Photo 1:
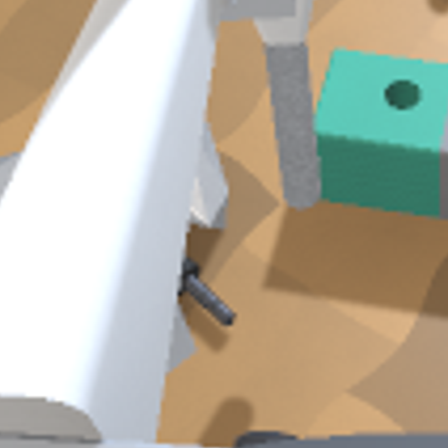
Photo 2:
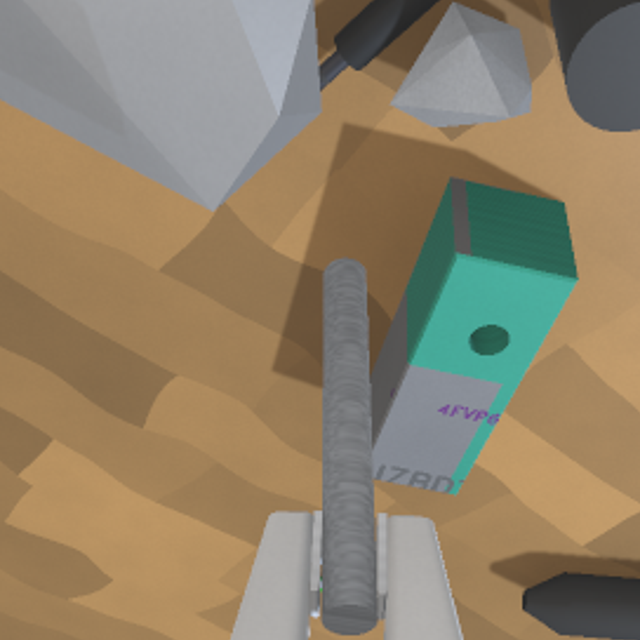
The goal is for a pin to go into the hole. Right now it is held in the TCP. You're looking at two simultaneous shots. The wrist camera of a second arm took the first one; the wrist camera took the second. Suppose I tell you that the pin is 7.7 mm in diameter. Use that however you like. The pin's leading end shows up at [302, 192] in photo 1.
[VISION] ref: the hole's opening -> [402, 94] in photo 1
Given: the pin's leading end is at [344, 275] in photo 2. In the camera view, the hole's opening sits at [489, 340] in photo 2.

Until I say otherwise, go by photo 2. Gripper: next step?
Tilt the pin's rear end 2.1° left, pivoting on its tip. Move the pin 27 mm right and 24 mm away from the camera. Then guide it straight in.
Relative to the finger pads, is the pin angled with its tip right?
No
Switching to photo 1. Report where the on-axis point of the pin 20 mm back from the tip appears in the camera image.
[295, 130]
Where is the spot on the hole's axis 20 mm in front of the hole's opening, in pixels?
[401, 36]
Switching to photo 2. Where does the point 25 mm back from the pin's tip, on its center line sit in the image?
[346, 369]
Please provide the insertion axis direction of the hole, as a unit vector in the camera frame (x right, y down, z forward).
[0.09, -0.78, 0.61]
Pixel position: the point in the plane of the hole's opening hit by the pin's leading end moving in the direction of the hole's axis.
[345, 249]
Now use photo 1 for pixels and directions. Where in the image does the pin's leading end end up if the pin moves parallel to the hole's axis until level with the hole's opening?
[304, 214]
